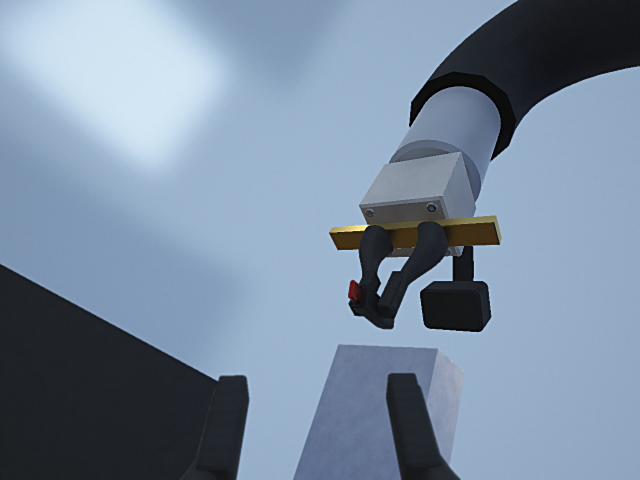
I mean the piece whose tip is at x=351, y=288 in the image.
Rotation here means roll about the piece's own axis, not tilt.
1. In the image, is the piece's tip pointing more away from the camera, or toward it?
toward
